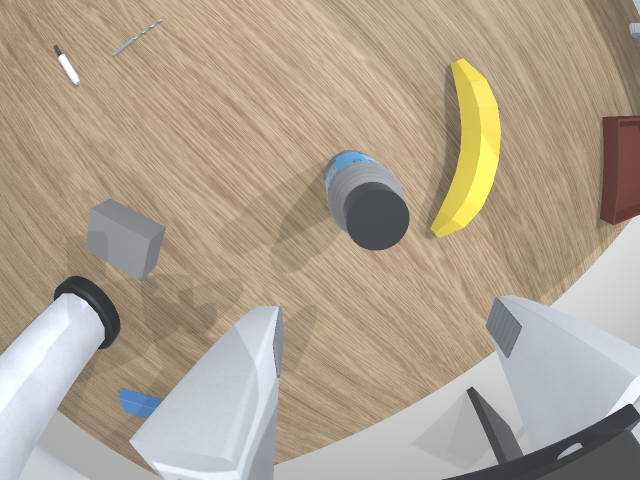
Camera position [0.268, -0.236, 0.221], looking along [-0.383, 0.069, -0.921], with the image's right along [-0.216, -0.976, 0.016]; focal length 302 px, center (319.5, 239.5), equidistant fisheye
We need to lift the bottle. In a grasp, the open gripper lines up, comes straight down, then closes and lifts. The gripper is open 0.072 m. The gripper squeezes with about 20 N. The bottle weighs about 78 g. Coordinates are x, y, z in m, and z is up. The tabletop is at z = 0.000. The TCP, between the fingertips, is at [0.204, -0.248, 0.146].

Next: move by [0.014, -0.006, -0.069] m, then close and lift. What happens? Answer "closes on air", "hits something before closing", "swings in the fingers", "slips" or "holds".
holds
